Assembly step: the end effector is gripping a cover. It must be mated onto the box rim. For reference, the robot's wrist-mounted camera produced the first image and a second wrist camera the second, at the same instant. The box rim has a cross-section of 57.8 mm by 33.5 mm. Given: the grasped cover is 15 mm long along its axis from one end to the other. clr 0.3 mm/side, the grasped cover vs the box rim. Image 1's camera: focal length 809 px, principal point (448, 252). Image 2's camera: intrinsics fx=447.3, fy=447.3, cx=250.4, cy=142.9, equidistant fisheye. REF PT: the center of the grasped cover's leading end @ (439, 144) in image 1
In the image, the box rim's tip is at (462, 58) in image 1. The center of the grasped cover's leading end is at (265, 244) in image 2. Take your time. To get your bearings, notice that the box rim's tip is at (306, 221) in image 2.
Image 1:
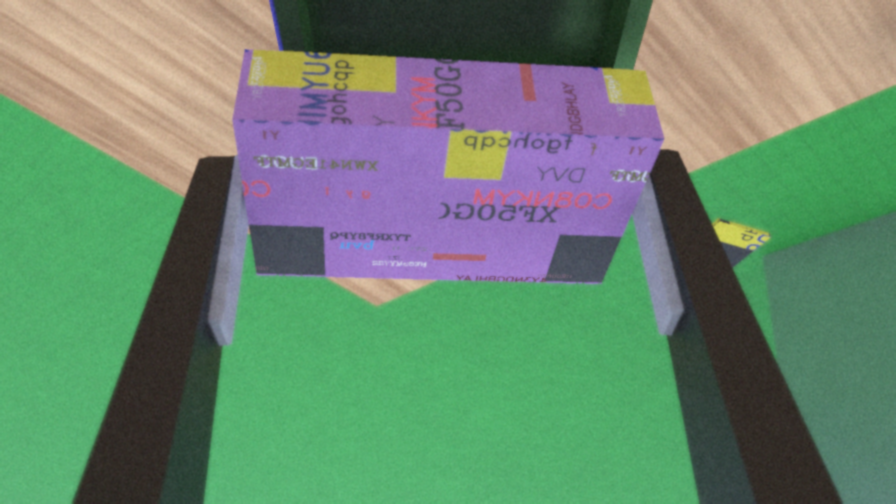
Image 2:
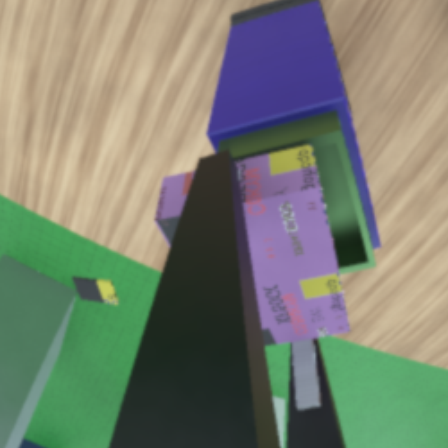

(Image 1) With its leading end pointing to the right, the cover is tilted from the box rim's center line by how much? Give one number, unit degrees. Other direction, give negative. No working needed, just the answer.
0

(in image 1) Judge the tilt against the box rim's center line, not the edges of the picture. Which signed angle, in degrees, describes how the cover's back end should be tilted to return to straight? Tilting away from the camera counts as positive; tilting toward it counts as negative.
+4°

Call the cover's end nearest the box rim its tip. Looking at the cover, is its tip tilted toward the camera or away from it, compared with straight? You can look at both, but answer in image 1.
away

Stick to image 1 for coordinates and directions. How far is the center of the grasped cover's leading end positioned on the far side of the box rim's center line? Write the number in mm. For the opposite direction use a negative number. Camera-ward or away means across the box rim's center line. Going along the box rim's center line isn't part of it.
+10.7

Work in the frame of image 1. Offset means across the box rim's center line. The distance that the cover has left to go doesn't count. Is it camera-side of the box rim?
No.

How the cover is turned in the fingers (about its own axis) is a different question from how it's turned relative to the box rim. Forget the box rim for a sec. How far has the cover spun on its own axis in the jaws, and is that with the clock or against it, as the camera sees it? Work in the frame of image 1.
5 degrees with the clock

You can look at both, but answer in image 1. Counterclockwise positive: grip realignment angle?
+5°

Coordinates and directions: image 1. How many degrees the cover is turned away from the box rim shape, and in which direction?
5° clockwise

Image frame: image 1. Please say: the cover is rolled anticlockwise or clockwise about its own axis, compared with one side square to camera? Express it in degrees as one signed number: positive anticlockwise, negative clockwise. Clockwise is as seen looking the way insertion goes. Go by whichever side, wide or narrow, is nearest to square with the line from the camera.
-7

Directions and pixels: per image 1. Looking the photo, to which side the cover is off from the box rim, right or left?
Left

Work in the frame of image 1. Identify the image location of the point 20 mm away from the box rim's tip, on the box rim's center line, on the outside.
(468, 151)

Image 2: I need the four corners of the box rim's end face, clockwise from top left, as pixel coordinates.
(215, 162), (341, 130), (376, 266), (280, 286)

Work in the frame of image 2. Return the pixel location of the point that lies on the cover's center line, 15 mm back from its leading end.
(268, 287)

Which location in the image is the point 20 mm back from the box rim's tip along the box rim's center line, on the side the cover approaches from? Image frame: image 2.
(309, 276)

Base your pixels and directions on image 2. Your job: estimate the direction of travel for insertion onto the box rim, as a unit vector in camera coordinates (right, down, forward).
[0.05, -0.59, 0.80]

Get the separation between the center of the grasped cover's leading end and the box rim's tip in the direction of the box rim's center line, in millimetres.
9.0 mm

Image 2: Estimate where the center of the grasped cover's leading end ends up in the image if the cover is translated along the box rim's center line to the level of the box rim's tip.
(266, 220)

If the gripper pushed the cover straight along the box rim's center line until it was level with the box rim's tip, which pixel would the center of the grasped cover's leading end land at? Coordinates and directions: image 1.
(437, 105)

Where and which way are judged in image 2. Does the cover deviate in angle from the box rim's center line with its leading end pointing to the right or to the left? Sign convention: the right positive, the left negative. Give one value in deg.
-4

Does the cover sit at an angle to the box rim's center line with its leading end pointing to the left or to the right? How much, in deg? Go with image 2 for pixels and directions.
left, 4°
